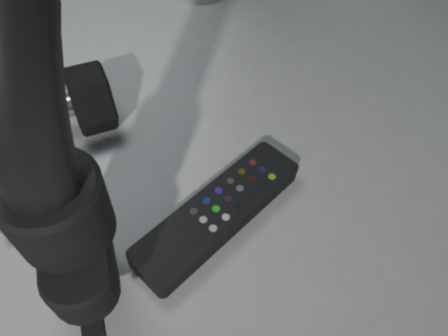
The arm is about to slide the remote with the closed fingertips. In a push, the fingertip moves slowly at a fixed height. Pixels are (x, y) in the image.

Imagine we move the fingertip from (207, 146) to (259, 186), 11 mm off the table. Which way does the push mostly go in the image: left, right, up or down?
right

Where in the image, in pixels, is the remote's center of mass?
(218, 211)

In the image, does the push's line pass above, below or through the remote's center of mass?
Above it

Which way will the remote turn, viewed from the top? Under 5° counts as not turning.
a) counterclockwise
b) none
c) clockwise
c
